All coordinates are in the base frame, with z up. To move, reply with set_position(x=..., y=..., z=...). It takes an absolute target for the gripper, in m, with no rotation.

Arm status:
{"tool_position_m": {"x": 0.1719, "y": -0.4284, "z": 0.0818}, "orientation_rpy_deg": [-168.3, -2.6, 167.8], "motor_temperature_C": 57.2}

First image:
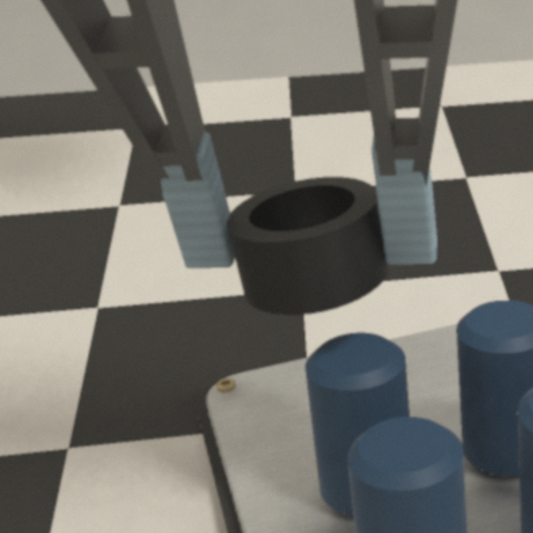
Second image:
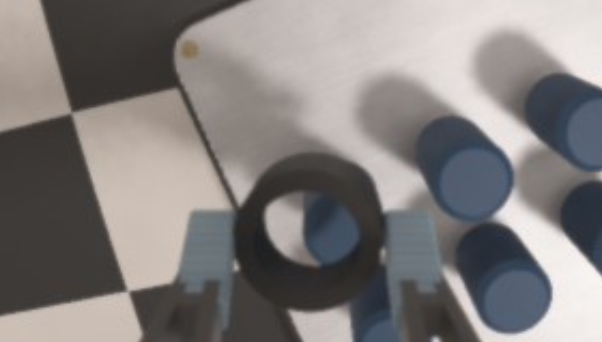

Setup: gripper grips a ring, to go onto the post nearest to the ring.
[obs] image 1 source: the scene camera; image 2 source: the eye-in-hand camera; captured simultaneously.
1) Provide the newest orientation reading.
[-168.3, -2.6, 167.8]
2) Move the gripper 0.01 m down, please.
set_position(x=0.1719, y=-0.4284, z=0.0718)
